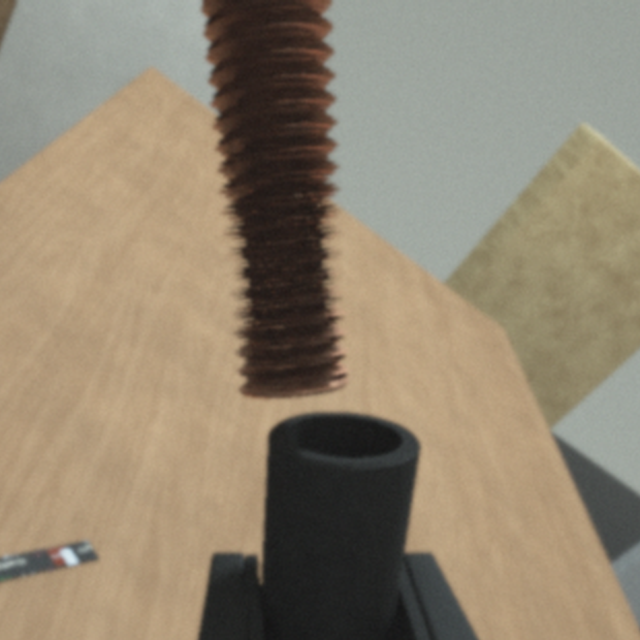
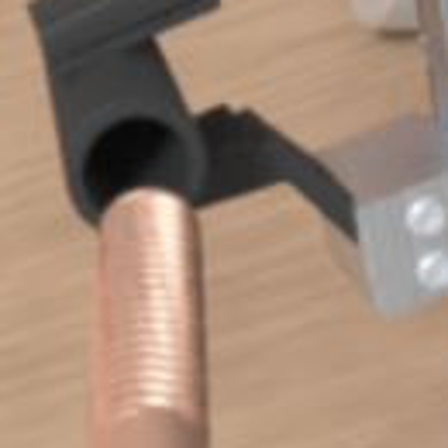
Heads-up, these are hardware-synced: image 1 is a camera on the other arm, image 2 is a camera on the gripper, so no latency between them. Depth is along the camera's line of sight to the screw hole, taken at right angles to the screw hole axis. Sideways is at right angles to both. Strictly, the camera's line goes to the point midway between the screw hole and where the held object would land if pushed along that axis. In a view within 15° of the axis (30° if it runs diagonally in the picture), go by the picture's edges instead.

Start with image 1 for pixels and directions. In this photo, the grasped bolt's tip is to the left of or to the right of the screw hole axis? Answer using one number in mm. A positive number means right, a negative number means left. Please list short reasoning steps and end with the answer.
Tip at [294, 389], screw hole at [343, 435]
Gap along the axis ≈ 4.8 mm
Pushed straight in, it lands at [291, 432]
Its miss has a component of 52.5 px left
Scale that way ≈ 9.28 px/mm
Offset = 52.5 / 9.28 = 5.7 mm
So: -5.7

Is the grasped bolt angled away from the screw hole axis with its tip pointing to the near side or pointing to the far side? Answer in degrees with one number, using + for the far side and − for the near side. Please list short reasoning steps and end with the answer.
If it were straight, the grasped bolt would be seen about 73° from end-on
It's seen about 81° from end-on
Its back end leans 81 - 73 = 8° to the far side, so its tip points to the near side
So: -8

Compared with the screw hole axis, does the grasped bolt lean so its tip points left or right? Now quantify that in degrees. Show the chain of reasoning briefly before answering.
Tip at [294, 389]
30 mm back along its center line: [270, 64]
If it were straight, that would be at [315, 52]
The difference has a component of 48.0 px left
At about 11.16 px/mm, that's 48.0 / 11.16 = 4.3 mm
Its back end leans asin(4.3 / 30) = 8° that way, so its tip points right
So: Right, 8°

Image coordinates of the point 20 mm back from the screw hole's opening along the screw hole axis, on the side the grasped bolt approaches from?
[363, 237]

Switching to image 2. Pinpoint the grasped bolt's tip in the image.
[149, 234]

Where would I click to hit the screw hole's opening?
[136, 171]

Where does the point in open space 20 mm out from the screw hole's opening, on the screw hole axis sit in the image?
[157, 238]

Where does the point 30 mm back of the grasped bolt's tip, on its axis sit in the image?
[147, 399]

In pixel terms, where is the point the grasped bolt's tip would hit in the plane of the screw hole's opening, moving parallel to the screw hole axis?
[144, 218]

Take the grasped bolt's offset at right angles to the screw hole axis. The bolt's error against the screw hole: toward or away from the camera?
Away

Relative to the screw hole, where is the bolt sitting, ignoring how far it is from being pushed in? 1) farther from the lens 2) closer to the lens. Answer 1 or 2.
1
